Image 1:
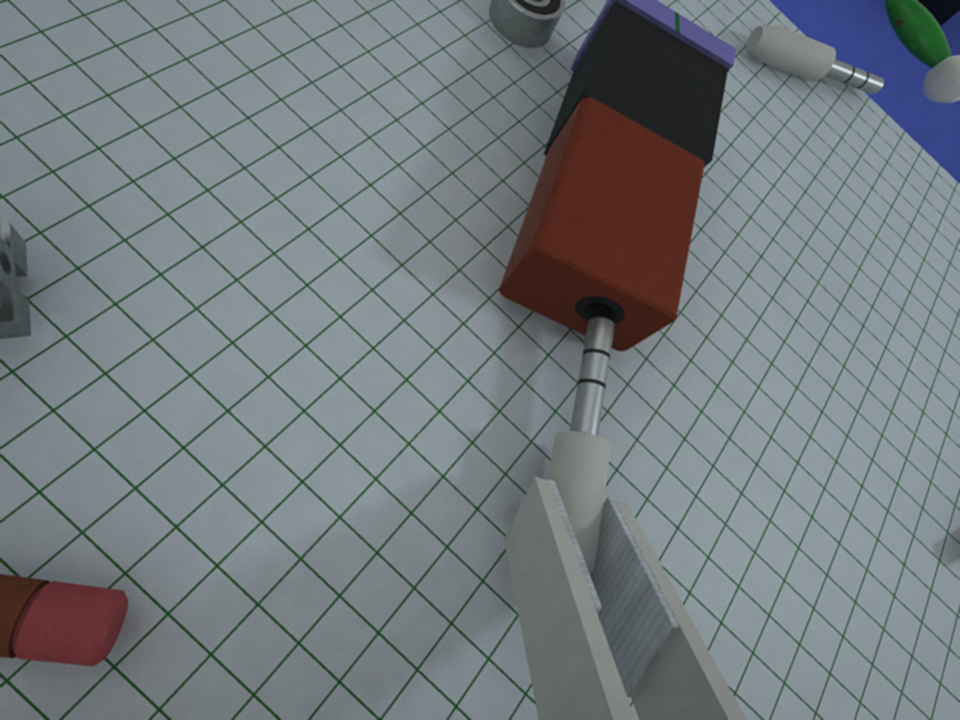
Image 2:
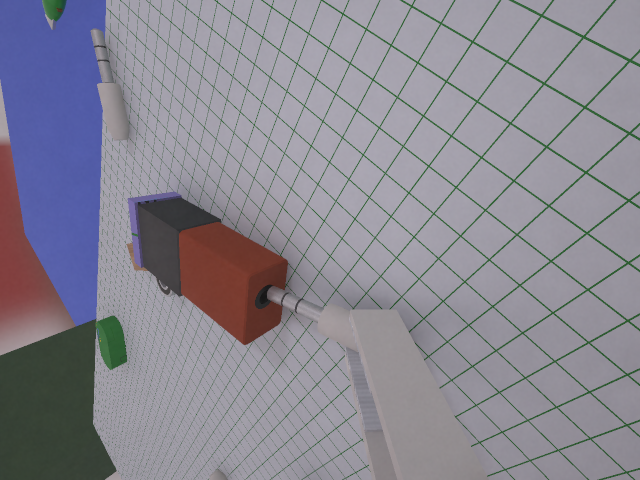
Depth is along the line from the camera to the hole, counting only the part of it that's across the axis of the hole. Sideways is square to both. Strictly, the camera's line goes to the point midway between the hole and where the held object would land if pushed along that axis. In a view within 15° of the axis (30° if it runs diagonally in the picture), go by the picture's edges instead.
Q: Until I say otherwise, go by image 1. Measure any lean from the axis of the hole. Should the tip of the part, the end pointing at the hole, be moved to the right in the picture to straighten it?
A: Yes
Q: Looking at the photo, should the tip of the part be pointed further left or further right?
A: It should be pointed further right.
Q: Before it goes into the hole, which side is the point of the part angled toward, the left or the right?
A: It's angled toward the left.
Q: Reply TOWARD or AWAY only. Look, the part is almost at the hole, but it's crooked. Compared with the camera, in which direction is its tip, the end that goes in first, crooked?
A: TOWARD
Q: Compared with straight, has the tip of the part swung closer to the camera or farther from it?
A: closer
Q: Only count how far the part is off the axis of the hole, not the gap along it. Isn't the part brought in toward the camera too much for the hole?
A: No
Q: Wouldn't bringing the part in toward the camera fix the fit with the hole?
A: Yes
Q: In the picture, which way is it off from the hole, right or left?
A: right
